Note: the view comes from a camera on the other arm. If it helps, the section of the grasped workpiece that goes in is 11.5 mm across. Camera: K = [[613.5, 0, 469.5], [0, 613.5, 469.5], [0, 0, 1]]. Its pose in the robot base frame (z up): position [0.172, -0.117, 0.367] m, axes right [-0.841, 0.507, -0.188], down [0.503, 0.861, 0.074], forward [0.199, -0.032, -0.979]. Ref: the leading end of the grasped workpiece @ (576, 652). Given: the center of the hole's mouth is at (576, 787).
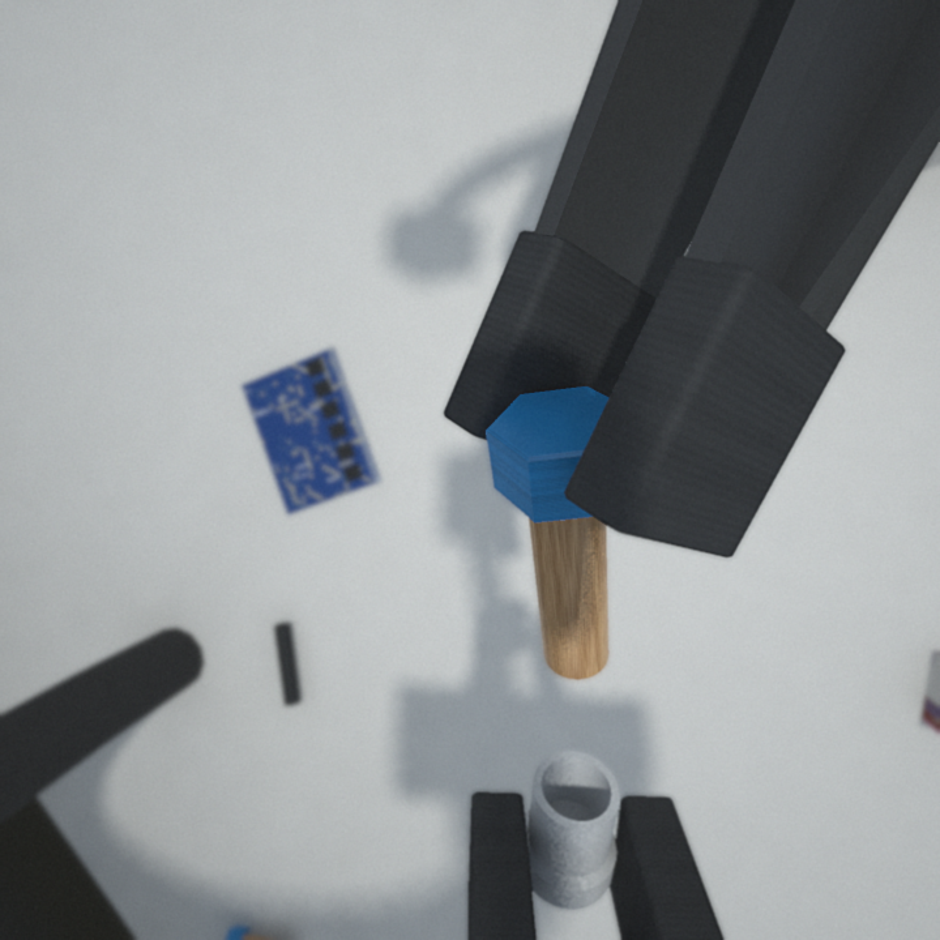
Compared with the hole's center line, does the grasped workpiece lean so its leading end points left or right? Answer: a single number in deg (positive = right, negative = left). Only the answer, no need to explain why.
7
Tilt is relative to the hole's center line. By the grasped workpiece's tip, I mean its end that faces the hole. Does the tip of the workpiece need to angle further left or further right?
Further left
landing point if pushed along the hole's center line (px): (561, 759)
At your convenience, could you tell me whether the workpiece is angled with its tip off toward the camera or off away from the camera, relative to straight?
Away
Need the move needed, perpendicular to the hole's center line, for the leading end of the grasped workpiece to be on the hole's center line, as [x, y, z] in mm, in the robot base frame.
[-1.4, 3.6, 5.1]
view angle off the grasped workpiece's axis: 39°
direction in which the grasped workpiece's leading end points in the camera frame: [0.14, 0.82, 0.56]
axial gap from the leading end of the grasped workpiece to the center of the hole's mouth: 28.0 mm
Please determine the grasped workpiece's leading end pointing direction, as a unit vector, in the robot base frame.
[0.40, 0.76, -0.51]
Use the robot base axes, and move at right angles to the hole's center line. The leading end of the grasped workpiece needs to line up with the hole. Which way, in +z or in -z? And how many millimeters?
5.1 mm +z
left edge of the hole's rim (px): (541, 778)
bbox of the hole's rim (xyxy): [541, 757, 611, 821]
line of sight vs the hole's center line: 37°
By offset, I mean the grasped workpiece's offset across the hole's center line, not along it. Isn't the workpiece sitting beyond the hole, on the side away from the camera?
Yes
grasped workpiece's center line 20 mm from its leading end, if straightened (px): (589, 559)
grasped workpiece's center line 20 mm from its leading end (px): (570, 569)
